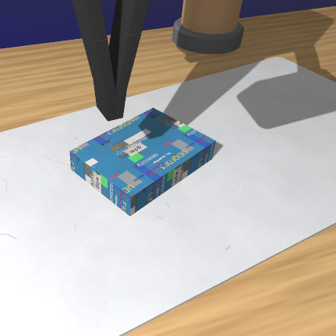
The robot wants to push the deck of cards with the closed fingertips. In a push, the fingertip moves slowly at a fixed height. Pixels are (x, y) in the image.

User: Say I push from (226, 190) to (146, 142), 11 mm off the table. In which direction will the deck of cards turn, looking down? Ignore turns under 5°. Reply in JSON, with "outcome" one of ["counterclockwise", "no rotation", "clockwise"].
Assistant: {"outcome": "counterclockwise"}
